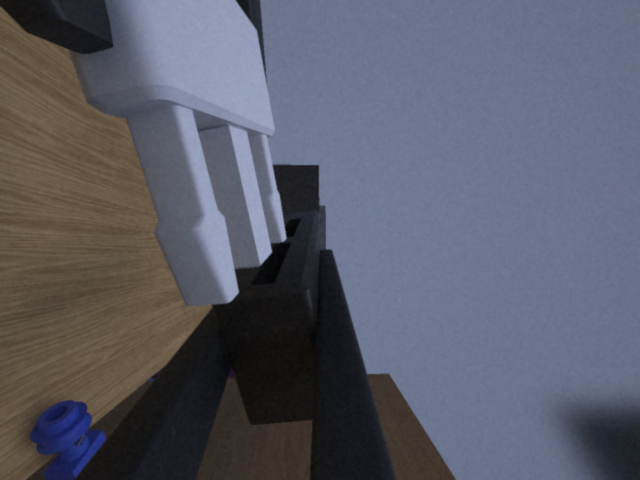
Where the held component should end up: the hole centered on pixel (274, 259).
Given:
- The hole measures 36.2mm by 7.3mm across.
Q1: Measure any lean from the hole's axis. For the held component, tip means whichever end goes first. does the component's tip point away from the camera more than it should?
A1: no
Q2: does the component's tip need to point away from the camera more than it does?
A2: yes
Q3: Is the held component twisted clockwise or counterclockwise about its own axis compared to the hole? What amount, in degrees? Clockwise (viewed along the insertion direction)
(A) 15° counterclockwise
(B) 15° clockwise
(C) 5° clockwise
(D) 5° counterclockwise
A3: C
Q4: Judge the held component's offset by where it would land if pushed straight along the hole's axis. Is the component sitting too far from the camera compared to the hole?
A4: No
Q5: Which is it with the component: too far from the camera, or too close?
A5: Too close to the camera, 36.4 mm.
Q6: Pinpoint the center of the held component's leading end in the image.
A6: [250, 262]
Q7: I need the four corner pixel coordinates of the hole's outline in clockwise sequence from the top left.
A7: [274, 244], [291, 241], [274, 282], [249, 286]
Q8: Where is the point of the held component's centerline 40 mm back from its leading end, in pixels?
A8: [194, 21]
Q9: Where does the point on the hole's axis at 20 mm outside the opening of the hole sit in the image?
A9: [262, 203]
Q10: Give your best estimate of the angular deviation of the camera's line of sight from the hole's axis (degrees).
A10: 70°
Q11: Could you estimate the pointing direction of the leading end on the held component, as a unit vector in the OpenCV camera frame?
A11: [0.15, 0.95, 0.26]
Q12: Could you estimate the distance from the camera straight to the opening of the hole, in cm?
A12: 9.1 cm
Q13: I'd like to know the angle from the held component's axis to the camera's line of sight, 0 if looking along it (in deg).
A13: 73°
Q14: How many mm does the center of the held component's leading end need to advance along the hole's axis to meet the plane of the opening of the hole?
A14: 14.0 mm
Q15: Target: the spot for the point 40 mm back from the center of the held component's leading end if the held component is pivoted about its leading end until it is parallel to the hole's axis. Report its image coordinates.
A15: [188, 15]
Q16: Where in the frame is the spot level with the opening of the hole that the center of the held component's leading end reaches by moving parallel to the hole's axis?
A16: [265, 322]
